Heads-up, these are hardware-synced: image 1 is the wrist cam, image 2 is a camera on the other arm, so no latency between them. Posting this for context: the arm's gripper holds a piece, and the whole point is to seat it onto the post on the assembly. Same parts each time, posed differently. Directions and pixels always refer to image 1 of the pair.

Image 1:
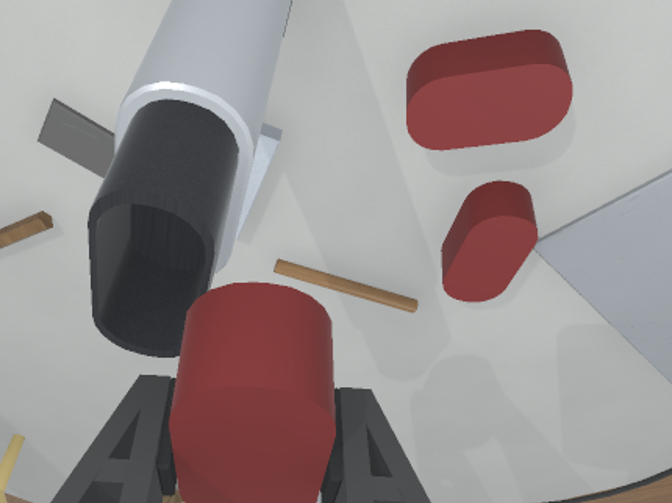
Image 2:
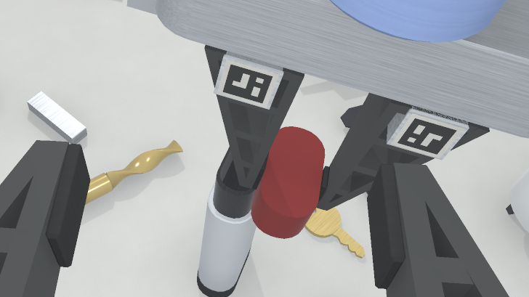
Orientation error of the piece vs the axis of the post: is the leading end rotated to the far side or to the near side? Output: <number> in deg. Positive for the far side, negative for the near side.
3
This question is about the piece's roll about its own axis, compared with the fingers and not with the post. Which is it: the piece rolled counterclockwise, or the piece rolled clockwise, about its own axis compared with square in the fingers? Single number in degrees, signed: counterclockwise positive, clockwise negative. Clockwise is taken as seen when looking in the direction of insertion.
0
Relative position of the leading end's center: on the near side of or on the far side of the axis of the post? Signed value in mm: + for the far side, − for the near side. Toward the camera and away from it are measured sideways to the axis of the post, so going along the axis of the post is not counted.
9.8

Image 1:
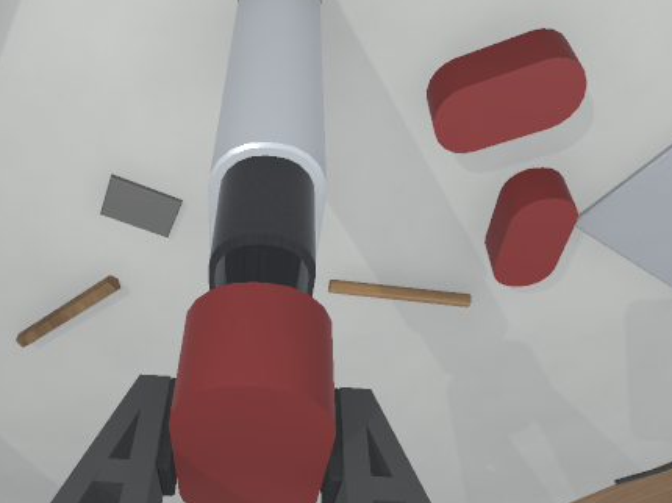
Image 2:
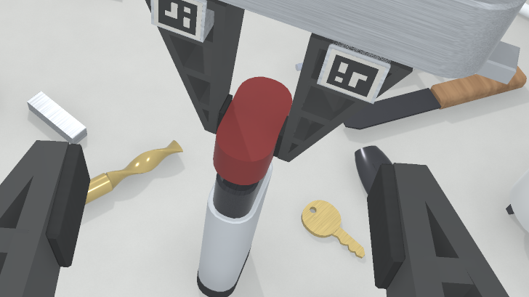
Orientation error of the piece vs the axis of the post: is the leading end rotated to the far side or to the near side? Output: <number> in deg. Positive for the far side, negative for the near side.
0
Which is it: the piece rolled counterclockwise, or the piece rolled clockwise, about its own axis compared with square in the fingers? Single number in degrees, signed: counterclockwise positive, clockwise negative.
0
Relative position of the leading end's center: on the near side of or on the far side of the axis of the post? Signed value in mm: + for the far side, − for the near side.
0.0

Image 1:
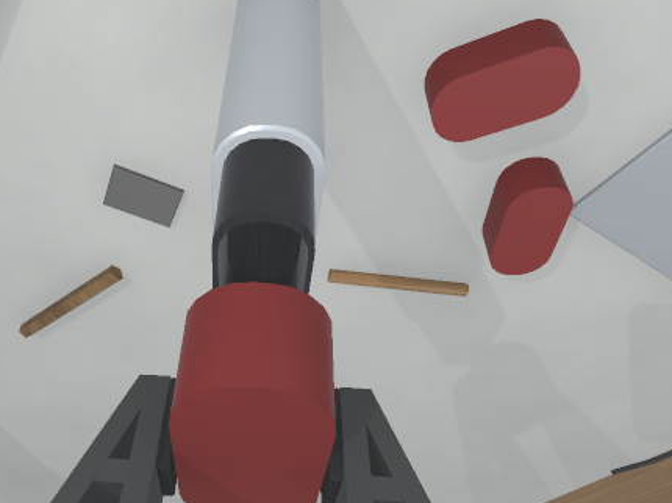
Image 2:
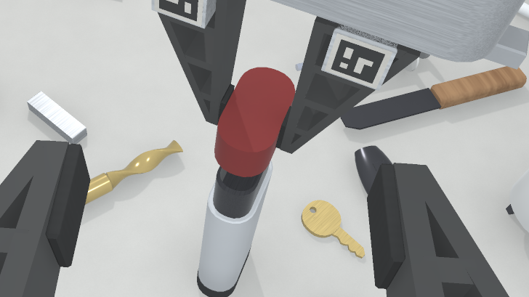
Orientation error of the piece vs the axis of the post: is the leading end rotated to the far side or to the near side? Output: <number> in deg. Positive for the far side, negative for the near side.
0
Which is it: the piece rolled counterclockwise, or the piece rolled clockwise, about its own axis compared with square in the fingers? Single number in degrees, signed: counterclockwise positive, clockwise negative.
0
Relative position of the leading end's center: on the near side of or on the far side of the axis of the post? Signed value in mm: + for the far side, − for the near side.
-0.3

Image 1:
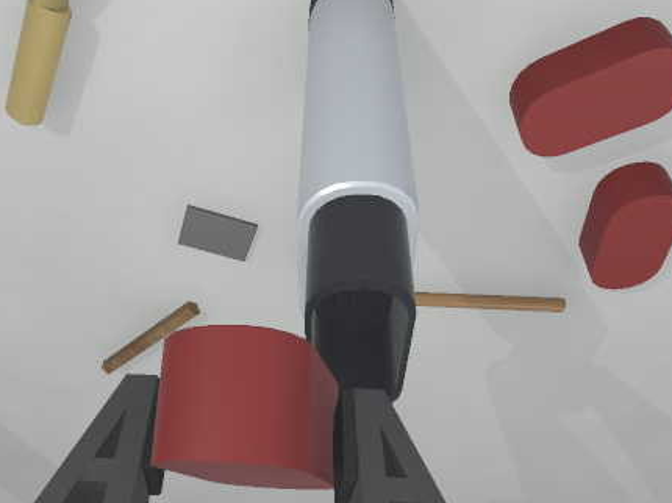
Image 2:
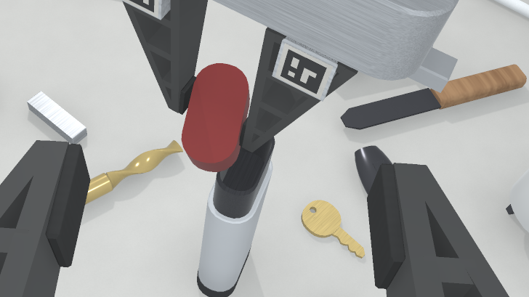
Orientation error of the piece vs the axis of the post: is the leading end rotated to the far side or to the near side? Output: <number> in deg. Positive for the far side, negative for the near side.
-21
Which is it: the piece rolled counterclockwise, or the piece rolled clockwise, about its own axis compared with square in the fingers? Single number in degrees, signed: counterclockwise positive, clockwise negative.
17
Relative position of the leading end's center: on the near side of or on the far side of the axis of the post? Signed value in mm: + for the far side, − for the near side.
-5.3

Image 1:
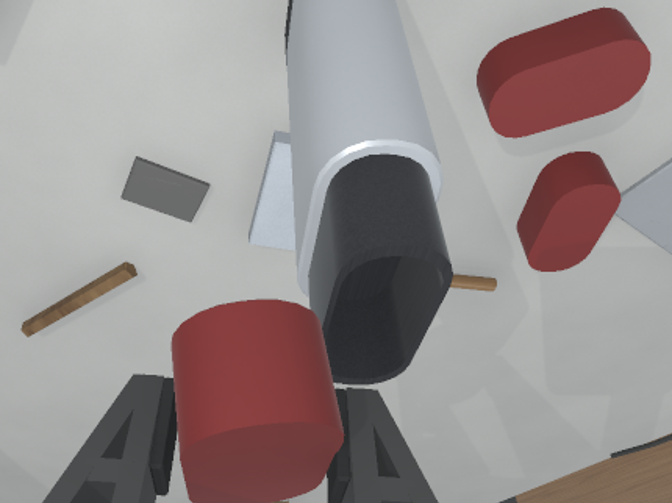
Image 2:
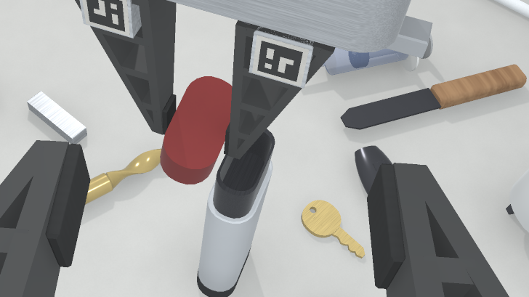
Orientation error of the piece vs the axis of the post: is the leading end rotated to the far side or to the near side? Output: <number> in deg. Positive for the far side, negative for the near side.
-9
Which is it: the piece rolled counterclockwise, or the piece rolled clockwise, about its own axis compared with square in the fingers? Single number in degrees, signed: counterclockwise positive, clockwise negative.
-1
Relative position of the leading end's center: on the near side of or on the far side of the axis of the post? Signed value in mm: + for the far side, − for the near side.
0.1
